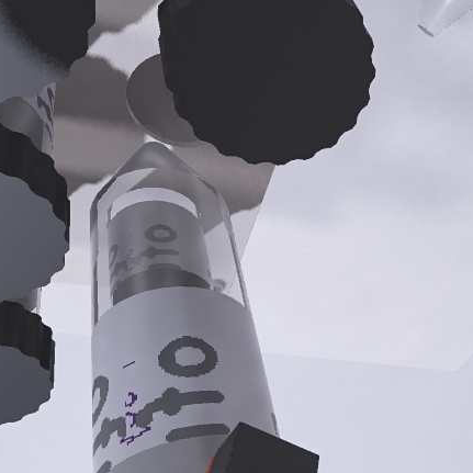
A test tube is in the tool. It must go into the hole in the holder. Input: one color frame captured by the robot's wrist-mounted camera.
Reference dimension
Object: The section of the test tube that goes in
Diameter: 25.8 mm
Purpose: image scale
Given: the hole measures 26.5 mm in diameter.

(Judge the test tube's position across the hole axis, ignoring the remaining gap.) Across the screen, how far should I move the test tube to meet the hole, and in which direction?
8 mm to the right
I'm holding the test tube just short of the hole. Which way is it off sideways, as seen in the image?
Left.
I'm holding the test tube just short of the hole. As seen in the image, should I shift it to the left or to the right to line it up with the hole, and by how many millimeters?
To the right, 8 mm
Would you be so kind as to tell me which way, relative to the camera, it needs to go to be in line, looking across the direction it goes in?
Away from the camera
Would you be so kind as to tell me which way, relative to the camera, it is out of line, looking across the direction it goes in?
Toward the camera
